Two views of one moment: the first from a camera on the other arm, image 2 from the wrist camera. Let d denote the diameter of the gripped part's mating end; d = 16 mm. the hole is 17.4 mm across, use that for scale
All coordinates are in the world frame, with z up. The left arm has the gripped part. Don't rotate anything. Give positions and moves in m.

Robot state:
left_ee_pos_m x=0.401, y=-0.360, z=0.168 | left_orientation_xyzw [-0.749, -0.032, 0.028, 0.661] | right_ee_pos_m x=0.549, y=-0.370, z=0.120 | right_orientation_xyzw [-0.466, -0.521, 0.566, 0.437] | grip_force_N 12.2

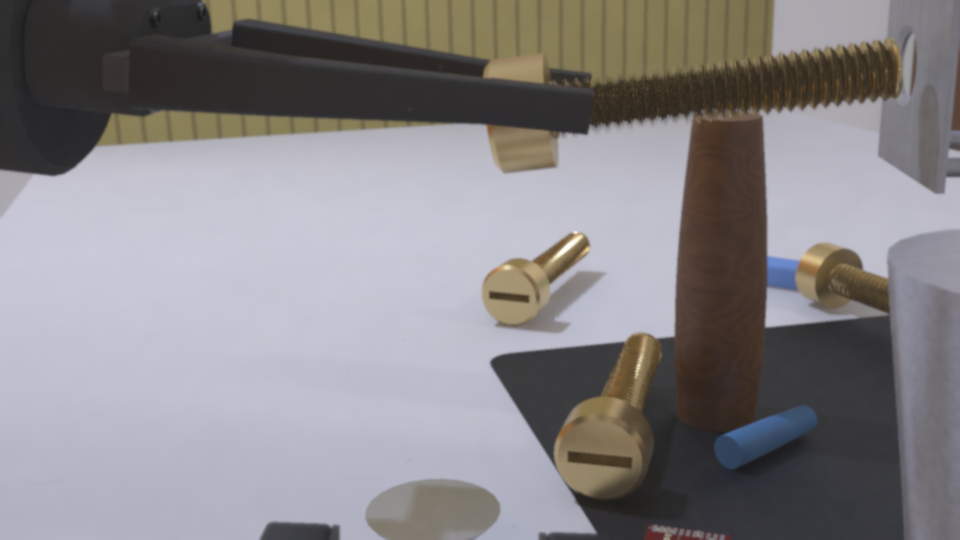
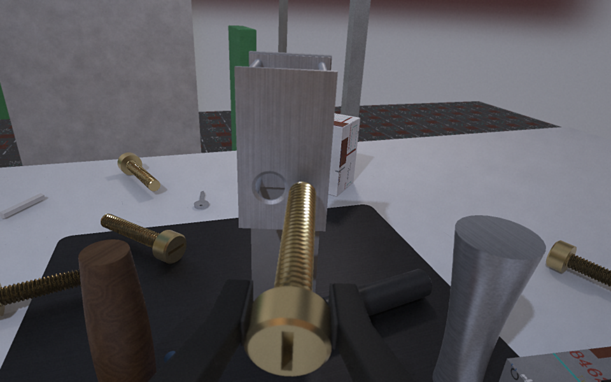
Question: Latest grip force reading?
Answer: 12.2 N

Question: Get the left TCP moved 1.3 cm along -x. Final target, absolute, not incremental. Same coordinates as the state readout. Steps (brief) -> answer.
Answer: Now at x=0.401, y=-0.360, z=0.168
Move by x=-0.013, y=0.000, z=0.000
x: 0.401 - 0.013 = 0.388
y: -0.360 + 0.000 = -0.360
z: 0.168 + 0.000 = 0.168
=> x=0.388, y=-0.360, z=0.168
